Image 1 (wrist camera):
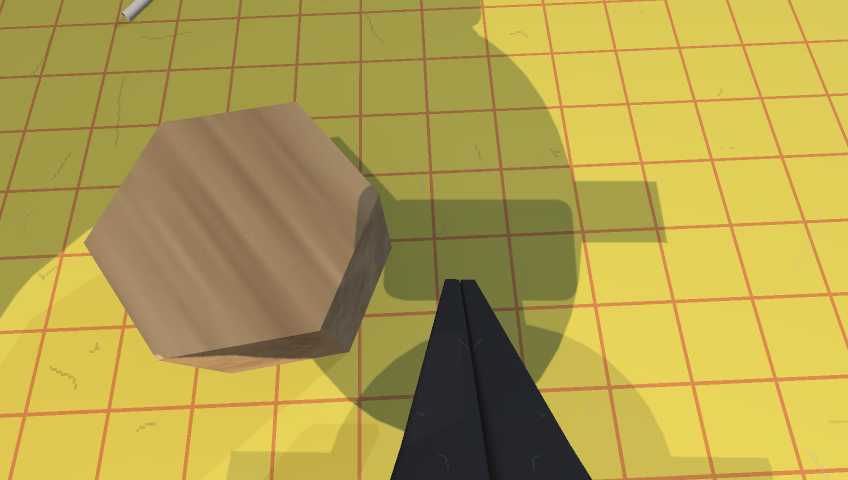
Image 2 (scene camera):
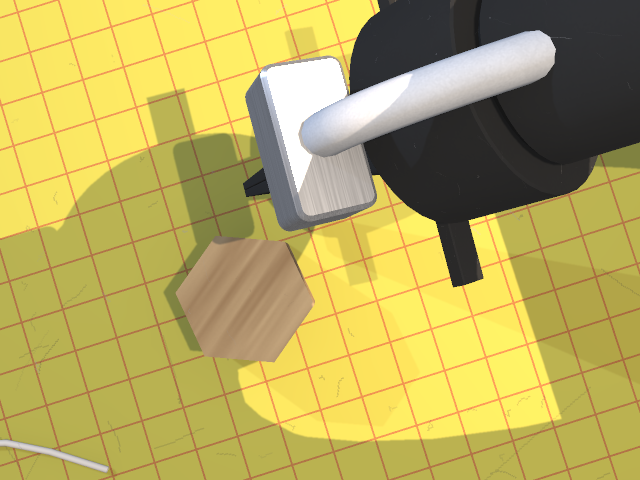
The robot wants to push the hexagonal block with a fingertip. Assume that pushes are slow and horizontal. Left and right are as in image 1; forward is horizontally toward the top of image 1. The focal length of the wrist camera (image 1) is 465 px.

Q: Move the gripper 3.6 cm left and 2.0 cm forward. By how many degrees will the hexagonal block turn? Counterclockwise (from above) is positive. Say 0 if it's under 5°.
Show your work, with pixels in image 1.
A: The push goes from (458, 308) to (312, 229).
In image 1, it goes mostly left.
The center of mass is at (261, 245). Projected to the push's height, it's at (255, 239).
The push's line passes above the center of mass.
Pushing left, above the center of mass, turns it counterclockwise.
Answer: 14

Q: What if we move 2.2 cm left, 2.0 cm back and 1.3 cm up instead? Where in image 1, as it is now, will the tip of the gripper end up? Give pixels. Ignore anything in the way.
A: (350, 395)
